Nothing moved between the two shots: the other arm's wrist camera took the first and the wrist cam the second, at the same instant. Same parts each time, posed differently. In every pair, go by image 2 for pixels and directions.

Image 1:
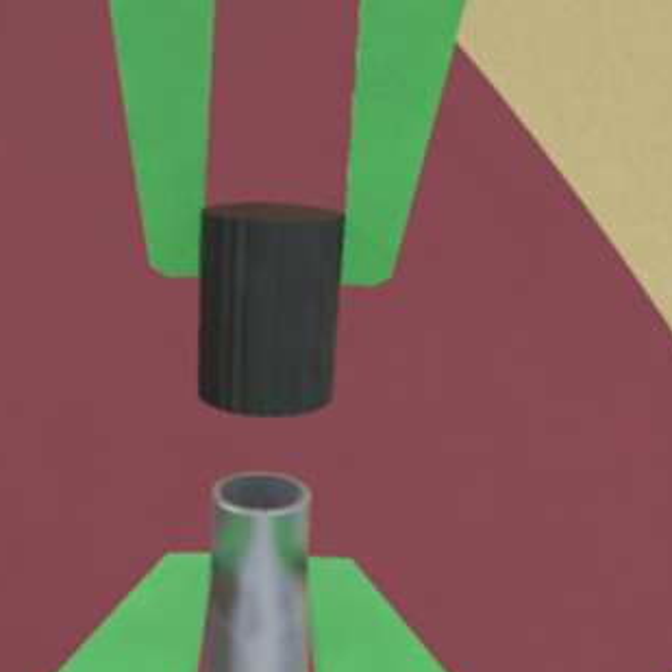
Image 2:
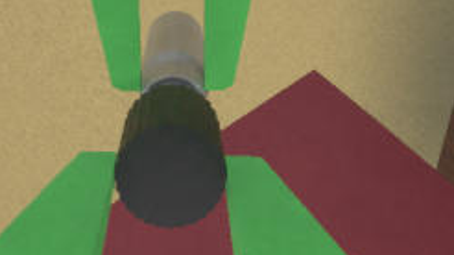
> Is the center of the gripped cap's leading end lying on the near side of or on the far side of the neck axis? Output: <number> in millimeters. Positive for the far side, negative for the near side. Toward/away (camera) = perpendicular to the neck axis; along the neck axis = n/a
0
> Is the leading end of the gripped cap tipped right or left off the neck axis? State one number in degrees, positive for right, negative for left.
0
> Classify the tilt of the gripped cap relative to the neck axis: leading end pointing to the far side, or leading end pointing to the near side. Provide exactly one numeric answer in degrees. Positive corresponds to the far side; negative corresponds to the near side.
0

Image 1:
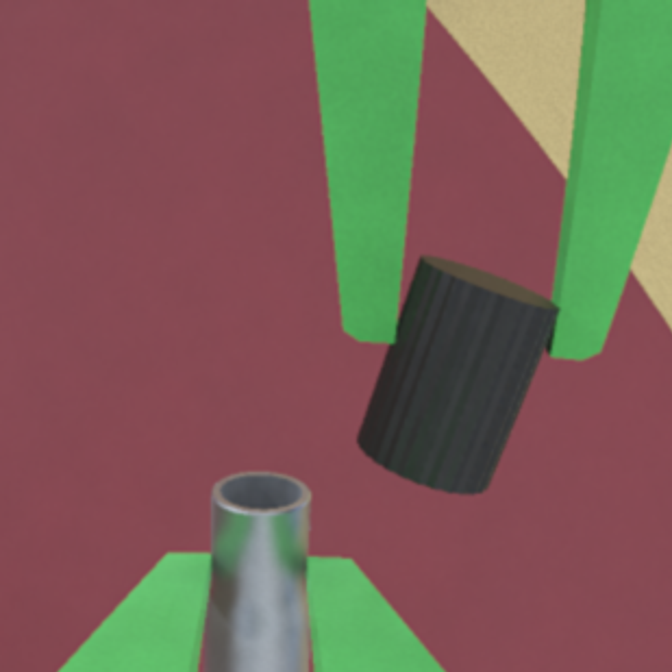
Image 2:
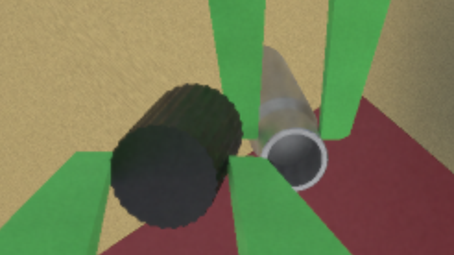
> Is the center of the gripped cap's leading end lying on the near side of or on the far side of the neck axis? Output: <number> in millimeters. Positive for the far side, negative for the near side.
-19
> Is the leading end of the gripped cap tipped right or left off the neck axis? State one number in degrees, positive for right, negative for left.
14
